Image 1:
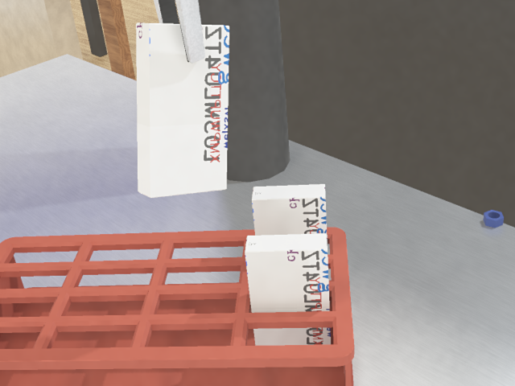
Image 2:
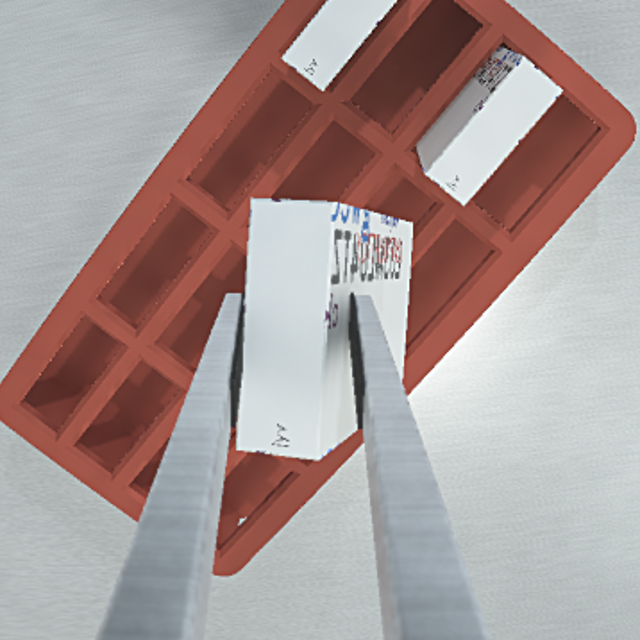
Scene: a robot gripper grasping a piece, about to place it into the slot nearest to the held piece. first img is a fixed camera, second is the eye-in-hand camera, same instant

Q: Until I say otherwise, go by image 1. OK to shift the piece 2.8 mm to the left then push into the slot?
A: No. Tilt the piece's back end 9.2° to the left and 17.6° toward the viewer, pivoting on its tip. Roll it 37.5° clockwise, as seen from its back end. Then make that move, and guide it straight in.
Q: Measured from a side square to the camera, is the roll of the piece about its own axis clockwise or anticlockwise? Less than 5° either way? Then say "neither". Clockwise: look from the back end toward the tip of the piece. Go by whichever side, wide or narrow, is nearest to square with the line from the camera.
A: anticlockwise
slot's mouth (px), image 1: [195, 301]
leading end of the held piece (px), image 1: [182, 190]
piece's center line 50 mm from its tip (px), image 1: [183, 93]
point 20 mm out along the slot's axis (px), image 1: [191, 273]
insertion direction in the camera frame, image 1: [0.09, 0.85, 0.52]
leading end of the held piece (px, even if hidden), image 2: [379, 307]
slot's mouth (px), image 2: [371, 240]
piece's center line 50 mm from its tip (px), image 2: [332, 318]
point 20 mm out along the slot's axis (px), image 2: [371, 256]
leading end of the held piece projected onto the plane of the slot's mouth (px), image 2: [377, 234]
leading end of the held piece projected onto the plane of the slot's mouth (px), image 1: [200, 301]
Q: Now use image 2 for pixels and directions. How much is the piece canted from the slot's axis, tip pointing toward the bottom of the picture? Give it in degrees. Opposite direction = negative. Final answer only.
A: 15.6
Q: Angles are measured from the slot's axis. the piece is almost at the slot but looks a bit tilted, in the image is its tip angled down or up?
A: its tip is angled down.
